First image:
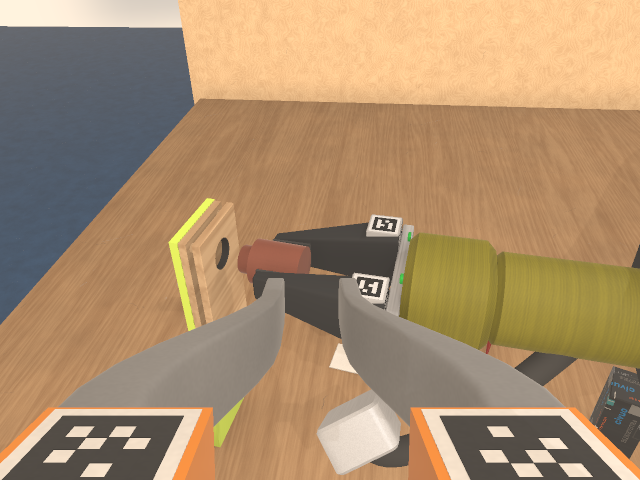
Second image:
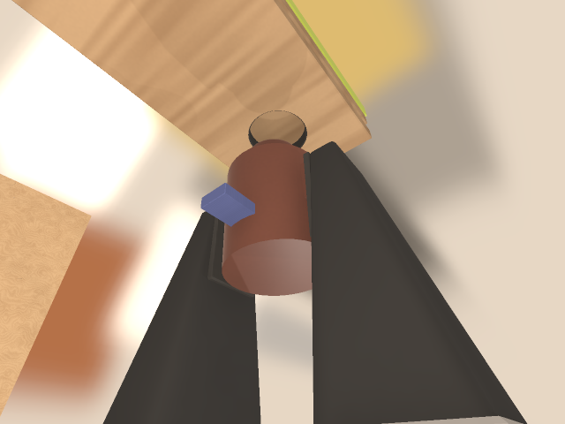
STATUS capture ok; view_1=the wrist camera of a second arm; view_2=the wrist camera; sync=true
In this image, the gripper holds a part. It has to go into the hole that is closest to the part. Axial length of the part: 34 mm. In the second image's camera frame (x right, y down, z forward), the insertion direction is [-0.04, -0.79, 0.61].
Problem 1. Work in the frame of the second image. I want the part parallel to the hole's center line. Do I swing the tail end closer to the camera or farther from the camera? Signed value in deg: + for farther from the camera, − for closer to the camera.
1
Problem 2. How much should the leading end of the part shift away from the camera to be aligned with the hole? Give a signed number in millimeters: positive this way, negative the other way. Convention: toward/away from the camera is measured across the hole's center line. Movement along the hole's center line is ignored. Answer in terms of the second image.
1.0
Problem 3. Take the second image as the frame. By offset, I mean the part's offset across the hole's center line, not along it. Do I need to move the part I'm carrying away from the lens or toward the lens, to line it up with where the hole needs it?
I need to move it away from the lens.
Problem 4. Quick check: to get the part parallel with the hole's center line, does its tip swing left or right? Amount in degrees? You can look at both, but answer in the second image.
1° right
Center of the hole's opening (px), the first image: (222, 253)
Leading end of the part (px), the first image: (243, 258)
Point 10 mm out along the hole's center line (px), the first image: (239, 256)
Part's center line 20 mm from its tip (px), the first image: (278, 264)
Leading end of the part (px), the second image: (273, 160)
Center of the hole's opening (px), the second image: (277, 135)
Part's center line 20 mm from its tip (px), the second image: (276, 217)
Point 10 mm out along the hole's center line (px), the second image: (278, 158)
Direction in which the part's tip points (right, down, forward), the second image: [-0.06, -0.78, 0.62]
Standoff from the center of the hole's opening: 11.5 mm
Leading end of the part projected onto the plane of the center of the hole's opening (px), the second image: (272, 133)
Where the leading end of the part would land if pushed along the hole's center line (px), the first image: (223, 255)
